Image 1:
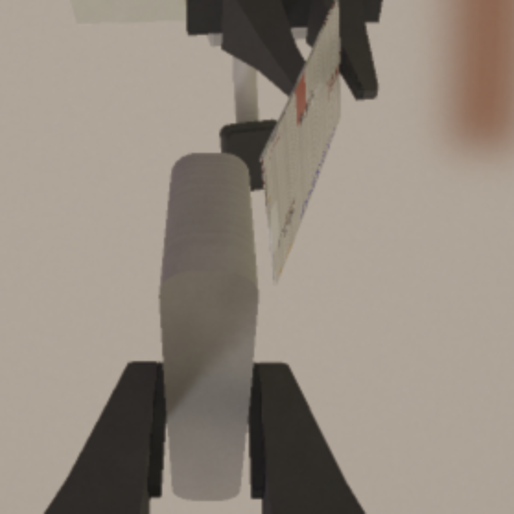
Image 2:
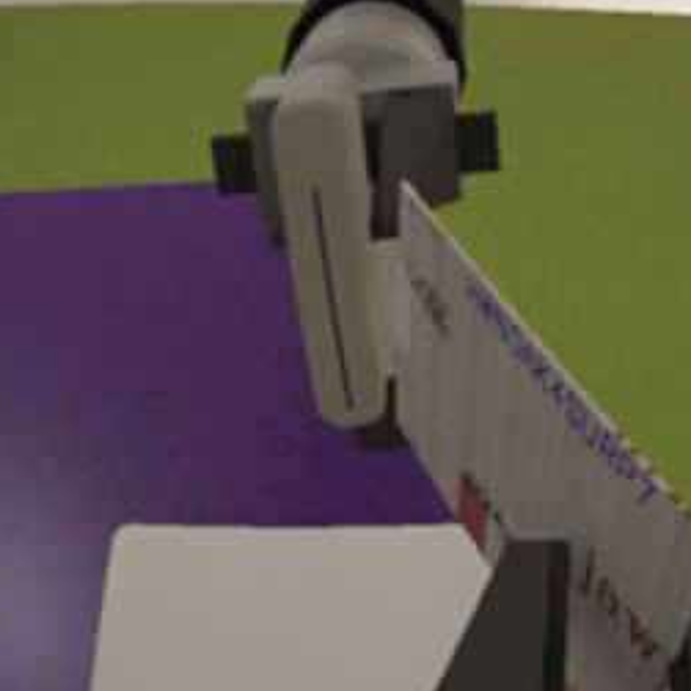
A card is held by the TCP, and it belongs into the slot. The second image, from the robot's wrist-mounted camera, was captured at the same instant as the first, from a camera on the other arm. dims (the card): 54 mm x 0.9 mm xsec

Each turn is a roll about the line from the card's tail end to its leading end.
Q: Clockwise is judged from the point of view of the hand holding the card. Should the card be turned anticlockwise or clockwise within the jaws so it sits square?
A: anticlockwise
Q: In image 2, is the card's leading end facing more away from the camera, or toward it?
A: away
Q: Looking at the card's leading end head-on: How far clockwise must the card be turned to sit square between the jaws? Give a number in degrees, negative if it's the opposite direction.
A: 10.1
